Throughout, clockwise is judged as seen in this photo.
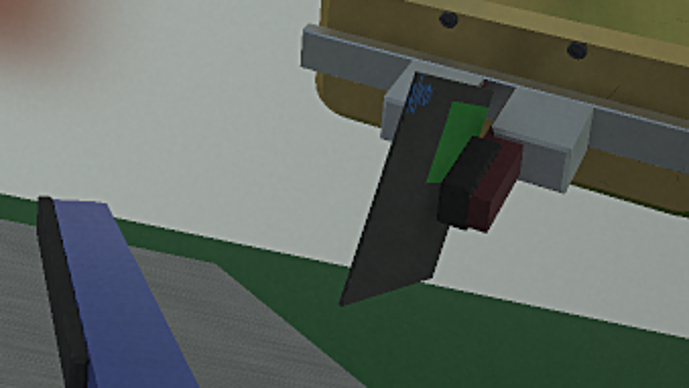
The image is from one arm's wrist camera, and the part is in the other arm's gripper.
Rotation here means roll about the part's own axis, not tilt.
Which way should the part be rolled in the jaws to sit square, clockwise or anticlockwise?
anticlockwise
